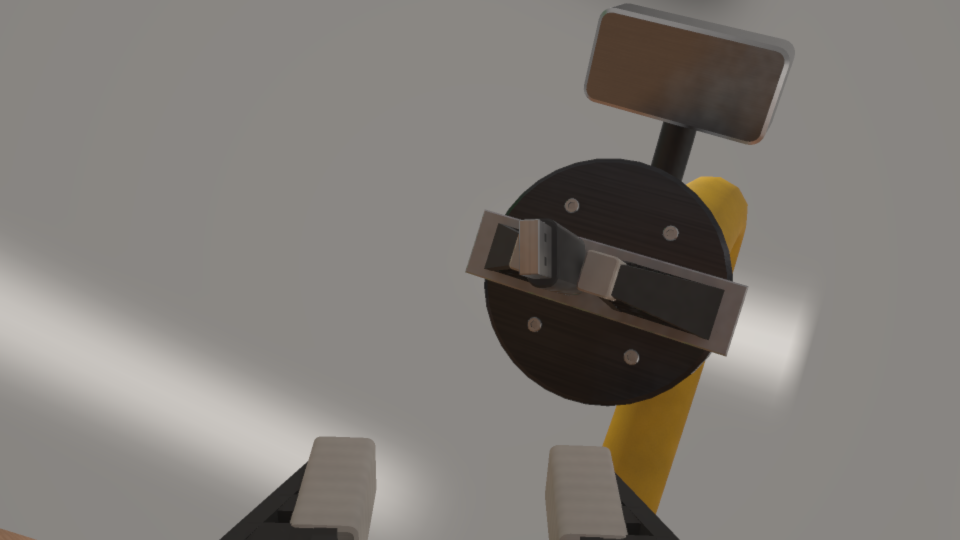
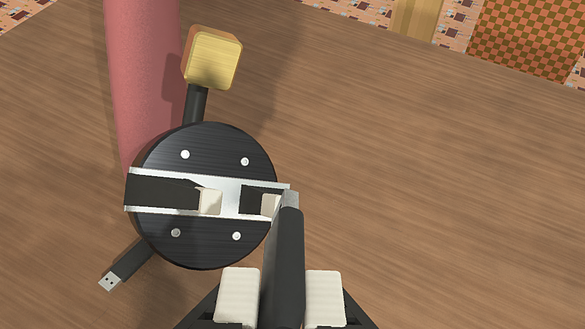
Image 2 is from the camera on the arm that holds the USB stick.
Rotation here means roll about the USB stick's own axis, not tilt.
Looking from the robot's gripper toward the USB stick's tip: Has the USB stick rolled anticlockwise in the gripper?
No
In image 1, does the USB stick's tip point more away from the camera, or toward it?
Toward
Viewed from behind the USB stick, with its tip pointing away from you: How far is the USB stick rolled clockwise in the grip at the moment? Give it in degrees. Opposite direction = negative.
+18
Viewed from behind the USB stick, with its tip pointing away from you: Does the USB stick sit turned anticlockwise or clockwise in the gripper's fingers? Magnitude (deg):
18° clockwise
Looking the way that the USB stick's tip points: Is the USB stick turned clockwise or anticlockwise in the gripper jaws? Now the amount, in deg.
18° clockwise
